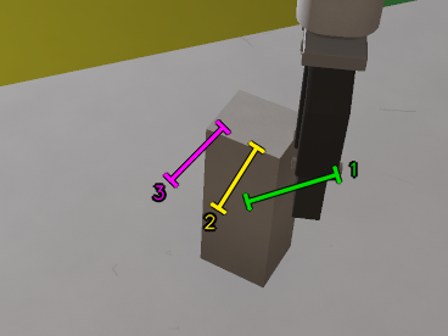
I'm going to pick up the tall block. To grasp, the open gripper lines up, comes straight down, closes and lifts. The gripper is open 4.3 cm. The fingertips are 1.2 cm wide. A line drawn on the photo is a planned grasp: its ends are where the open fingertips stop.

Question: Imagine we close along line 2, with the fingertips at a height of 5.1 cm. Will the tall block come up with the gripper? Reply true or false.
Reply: true
